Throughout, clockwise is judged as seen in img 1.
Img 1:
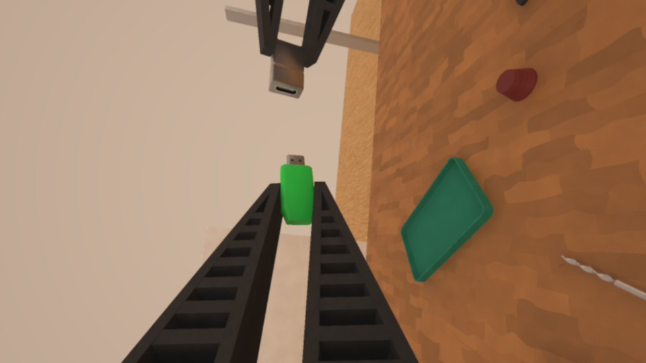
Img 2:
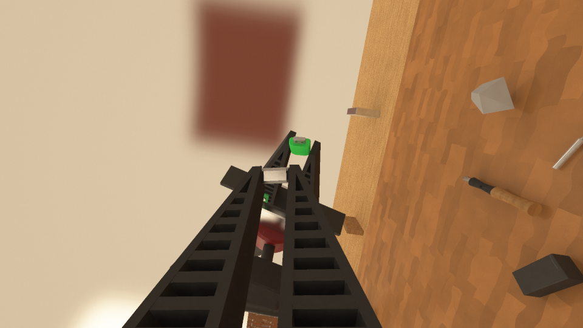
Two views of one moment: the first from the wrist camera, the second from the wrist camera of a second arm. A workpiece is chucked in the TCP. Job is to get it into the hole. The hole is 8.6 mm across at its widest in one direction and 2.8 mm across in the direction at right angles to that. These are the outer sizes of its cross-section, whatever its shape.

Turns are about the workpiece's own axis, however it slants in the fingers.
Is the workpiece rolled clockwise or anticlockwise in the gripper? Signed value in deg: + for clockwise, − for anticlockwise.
17
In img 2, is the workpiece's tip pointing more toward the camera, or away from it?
toward
